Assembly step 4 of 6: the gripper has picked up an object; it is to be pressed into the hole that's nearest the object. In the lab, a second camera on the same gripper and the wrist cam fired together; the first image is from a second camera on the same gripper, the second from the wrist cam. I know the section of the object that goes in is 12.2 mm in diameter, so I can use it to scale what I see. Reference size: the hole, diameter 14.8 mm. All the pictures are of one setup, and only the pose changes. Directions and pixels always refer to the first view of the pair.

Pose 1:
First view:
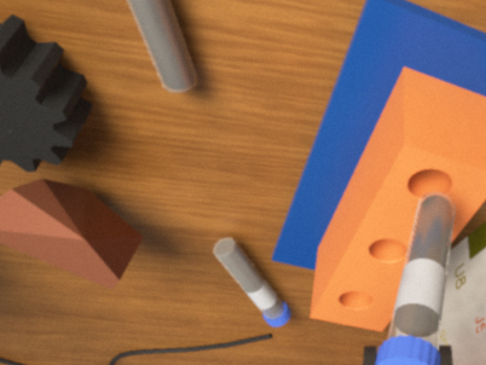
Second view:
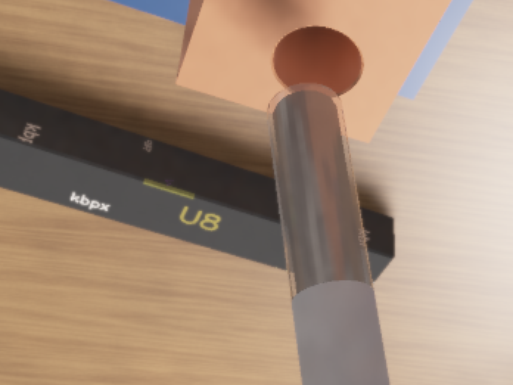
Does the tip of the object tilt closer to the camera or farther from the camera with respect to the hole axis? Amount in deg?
14 degrees farther
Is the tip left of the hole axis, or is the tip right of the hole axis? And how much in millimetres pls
2.0 mm right

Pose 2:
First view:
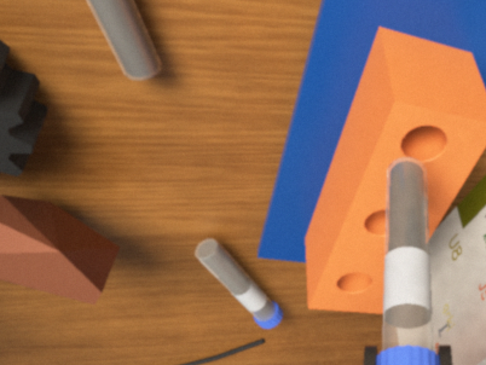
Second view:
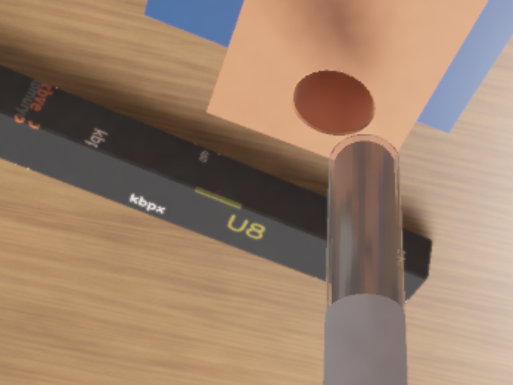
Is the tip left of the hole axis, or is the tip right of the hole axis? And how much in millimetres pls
7.1 mm left

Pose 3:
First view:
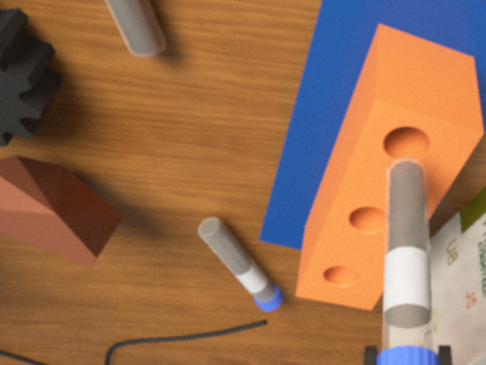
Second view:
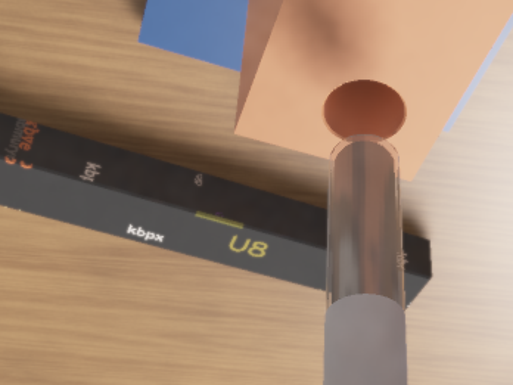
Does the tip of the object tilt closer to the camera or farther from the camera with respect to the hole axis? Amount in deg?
0 degrees
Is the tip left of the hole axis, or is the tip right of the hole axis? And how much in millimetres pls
0.0 mm

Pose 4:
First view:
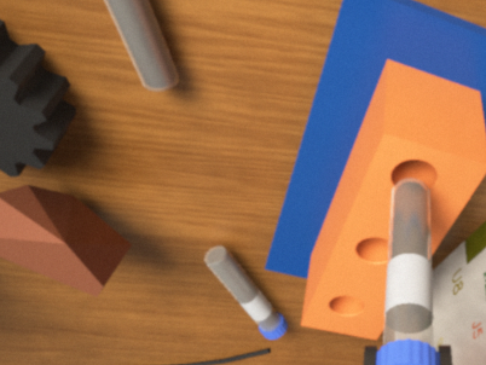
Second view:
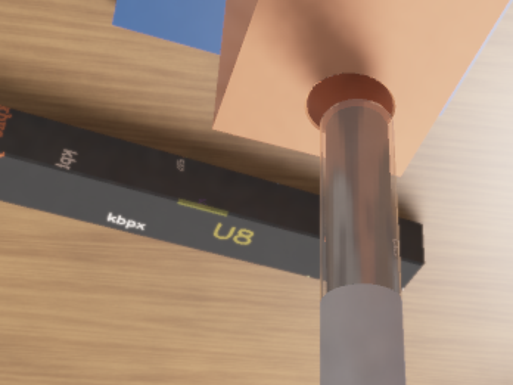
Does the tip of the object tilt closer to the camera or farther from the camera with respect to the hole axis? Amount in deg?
6 degrees farther
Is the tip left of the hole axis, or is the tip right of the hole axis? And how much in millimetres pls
1.2 mm left

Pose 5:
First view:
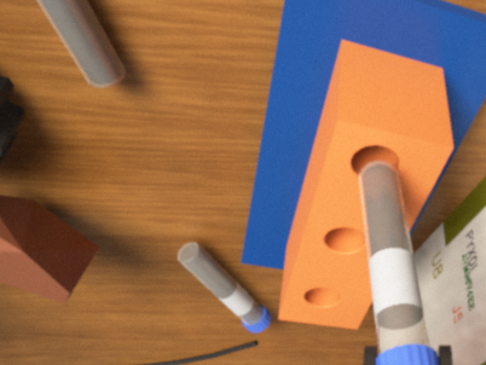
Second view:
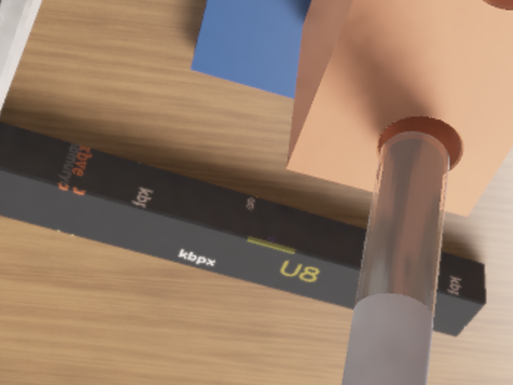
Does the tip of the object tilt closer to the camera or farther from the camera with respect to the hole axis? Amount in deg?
1 degree farther
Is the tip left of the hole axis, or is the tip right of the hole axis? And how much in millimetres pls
0.9 mm right

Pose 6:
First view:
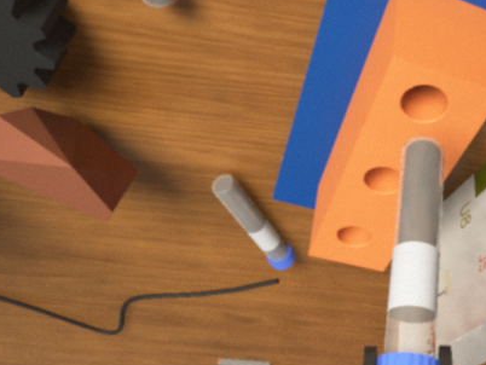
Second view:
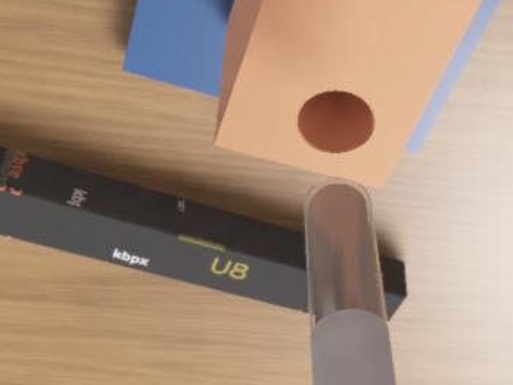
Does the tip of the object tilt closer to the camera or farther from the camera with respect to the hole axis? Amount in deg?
6 degrees closer
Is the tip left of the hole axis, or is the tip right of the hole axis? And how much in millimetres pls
0.0 mm
